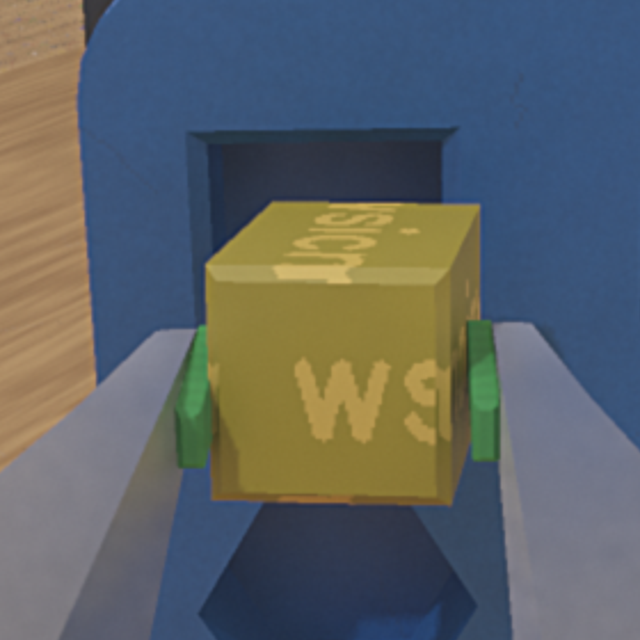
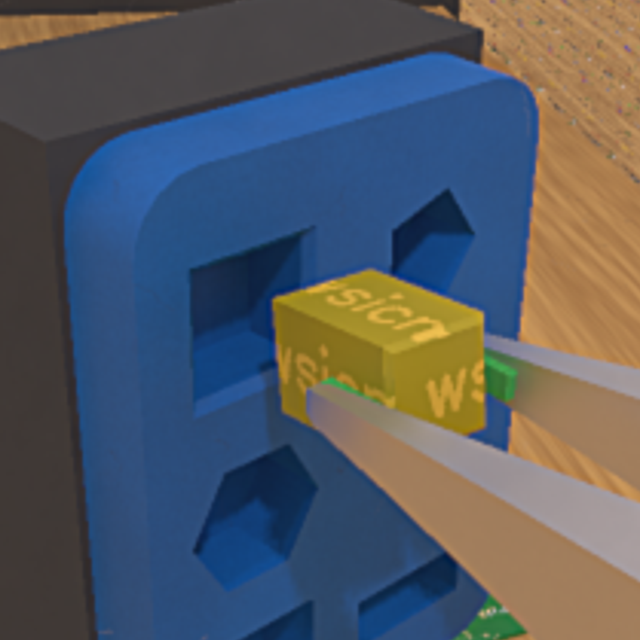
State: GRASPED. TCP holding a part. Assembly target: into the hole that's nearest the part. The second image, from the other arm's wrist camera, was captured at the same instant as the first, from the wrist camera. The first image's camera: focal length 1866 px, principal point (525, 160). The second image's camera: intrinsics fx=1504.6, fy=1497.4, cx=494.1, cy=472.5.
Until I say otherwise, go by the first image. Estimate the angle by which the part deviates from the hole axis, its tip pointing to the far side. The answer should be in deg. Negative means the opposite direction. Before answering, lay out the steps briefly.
Tip at (379, 302)
20 mm back along its center line: (338, 370)
If it were straight, that would be at (374, 408)
The difference has a component of 32.3 px to the near side
At about 13.54 px/mm, that's 32.3 / 13.54 = 2.4 mm
Its tail end leans asin(2.4 / 20) = 7° that way, so its tip points to the far side
Answer: 7
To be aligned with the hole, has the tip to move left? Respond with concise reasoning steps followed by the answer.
Tip at (379, 302), hole at (327, 258)
Gap along the axis ≈ 8.6 mm
Pushed straight in, it lands at (380, 265)
Its miss has a component of 53.5 px right
Scale that way ≈ 12.11 px/mm
Offset = 53.5 / 12.11 = 4.4 mm
Answer: Yes
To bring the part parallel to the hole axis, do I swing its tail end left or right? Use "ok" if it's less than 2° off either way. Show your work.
Tip at (379, 302)
20 mm back along its center line: (338, 370)
If it were straight, that would be at (374, 408)
The difference has a component of 39.3 px left
At about 14.71 px/mm, that's 39.3 / 14.71 = 2.7 mm
Its tail end leans asin(2.7 / 20) = 8° that way, so its tip points right
Answer: Right
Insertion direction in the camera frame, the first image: [-0.06, -0.29, 0.96]
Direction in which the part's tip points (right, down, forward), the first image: [0.06, -0.16, 0.99]
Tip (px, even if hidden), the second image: (323, 338)
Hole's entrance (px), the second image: (255, 321)
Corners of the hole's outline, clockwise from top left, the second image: (198, 276), (308, 237), (307, 361), (202, 405)
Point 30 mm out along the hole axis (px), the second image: (415, 405)
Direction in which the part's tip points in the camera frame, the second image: [-0.67, -0.33, 0.66]
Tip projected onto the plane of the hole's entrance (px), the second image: (280, 316)
